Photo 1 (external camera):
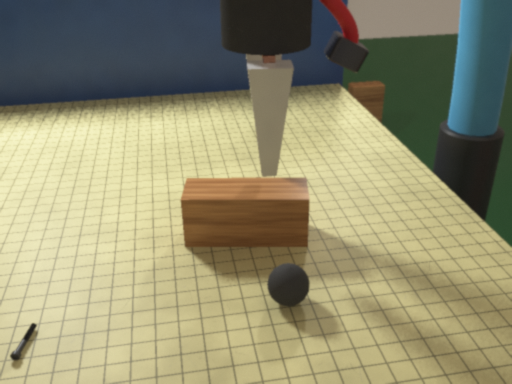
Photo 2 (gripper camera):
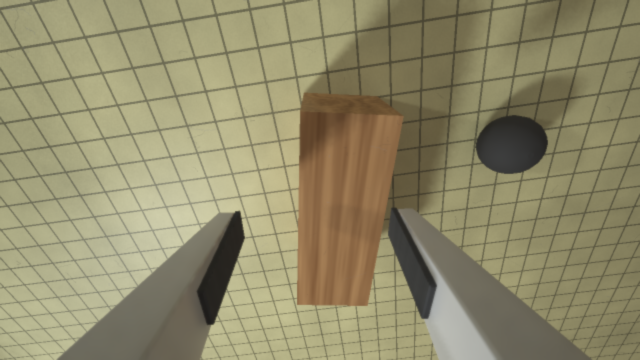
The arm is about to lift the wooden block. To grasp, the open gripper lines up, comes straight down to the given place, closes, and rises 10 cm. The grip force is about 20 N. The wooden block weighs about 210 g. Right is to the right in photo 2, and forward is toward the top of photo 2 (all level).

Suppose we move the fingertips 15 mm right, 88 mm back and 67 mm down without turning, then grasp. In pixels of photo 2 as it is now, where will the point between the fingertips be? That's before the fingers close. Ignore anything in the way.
[334, 263]

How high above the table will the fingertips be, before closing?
16 mm

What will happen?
It's held firmly, and lifts cleanly.

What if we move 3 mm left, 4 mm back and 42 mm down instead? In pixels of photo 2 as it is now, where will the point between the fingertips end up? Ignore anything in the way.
[310, 185]

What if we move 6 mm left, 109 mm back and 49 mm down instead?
[308, 300]
